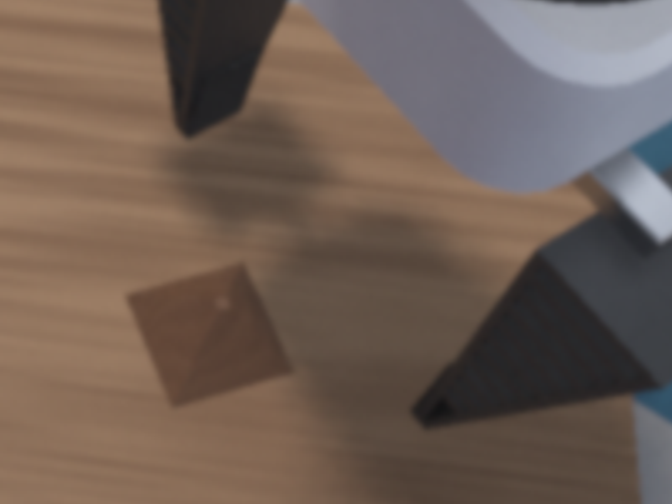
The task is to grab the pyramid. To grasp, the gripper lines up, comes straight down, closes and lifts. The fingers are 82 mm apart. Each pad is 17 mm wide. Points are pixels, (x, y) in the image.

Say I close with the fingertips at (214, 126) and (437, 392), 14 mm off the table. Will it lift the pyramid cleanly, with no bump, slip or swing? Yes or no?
No
